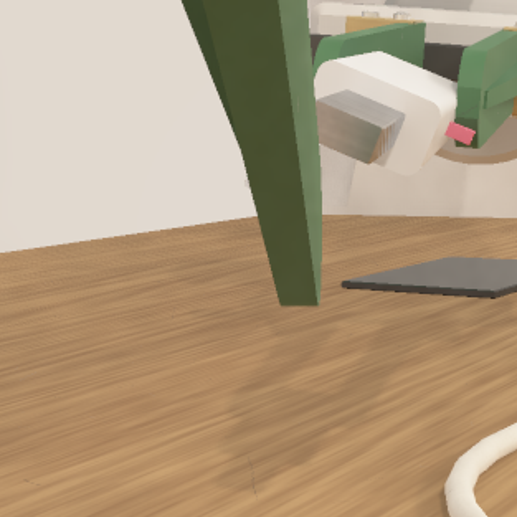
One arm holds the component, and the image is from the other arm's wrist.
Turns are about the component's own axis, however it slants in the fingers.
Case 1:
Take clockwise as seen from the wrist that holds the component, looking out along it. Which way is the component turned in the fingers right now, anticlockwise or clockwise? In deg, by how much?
anticlockwise, 18 deg
